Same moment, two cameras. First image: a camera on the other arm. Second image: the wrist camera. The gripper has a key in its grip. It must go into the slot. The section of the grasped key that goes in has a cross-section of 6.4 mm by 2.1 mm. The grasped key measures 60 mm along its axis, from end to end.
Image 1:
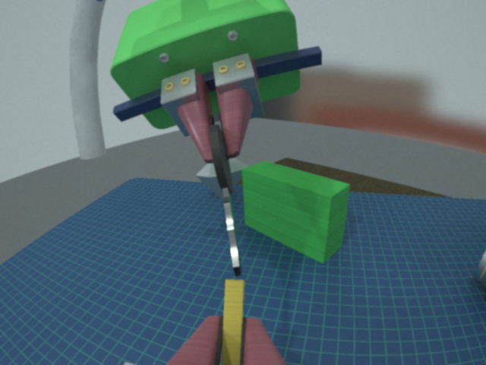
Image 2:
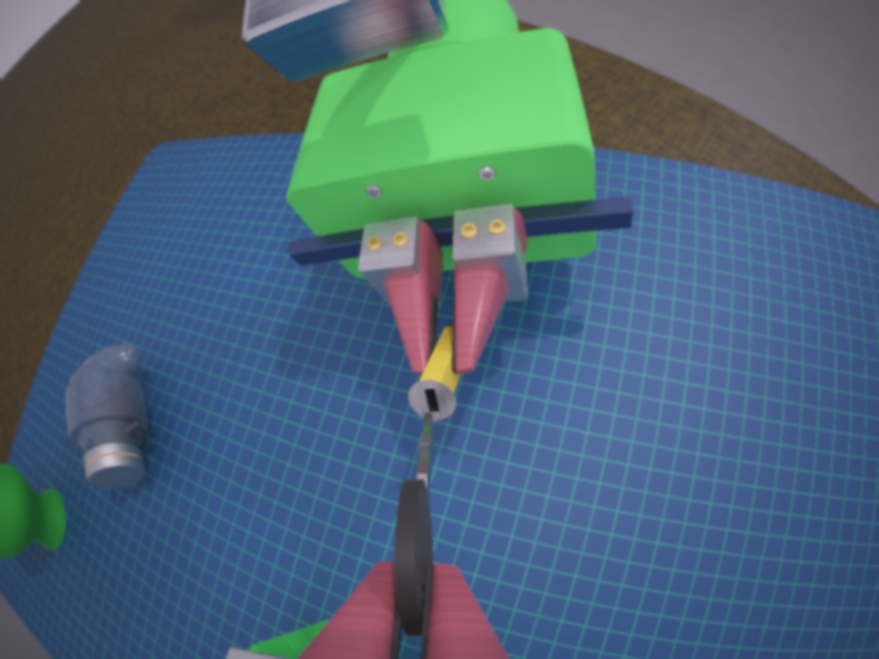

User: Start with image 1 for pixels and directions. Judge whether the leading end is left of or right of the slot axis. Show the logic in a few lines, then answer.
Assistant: Leading end at [238, 276], slot at [235, 280]
Gap along the axis ≈ 2.0 mm
Pushed straight in, it lands at [238, 281]
Its miss has a component of 2.9 px right
Scale that way ≈ 3.0 px/mm
Offset = 2.9 / 3.0 = 1.0 mm
Answer: right
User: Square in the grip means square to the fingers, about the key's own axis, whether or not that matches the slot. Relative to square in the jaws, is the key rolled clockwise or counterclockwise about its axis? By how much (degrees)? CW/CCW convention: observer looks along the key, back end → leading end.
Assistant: counterclockwise, 5°
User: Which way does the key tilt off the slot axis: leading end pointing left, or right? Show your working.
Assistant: Leading end at [238, 276]
50 mm back along its center line: [220, 151]
If it were straight, that would be at [244, 151]
The difference has a component of 23.3 px left
At about 2.42 px/mm, that's 23.3 / 2.42 = 9.6 mm
Its back end leans asin(9.6 / 50) = 11° that way, so its leading end points right
Answer: right
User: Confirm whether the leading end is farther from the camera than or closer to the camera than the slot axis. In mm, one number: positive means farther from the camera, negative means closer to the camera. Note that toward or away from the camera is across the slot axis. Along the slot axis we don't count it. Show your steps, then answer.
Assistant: Image 1: leading end at [238, 276], slot at [235, 280]
Image 2: leading end at [429, 415], slot at [432, 400]
Let g be the gap along the axis, d the offset away from image 1's camera, and s the offset to the right in image 1
s ≈ 1.0 mm
In image 1 it looks 1.8 mm out along the axis: 1.0 g - 0.08 d = 1.8
In image 2 it looks 3.8 mm out along the axis: 0.61 g + 0.67 d + 0.42 s = 3.8
Solving: g = 2.1 mm, d = 3.2 mm
Answer: +3.2
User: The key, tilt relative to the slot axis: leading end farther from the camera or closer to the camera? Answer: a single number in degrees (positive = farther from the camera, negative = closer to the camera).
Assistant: 0
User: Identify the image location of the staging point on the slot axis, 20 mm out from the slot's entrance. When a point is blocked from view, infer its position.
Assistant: [238, 223]
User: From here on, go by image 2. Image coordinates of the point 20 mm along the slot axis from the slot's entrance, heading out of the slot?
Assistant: [411, 450]
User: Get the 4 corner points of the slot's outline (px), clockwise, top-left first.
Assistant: [423, 388], [434, 388], [439, 411], [429, 411]
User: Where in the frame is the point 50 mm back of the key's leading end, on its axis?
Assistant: [415, 575]
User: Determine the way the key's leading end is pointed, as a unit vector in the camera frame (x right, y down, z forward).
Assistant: [0.04, -0.39, 0.92]
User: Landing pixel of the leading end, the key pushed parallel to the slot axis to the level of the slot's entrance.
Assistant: [431, 410]
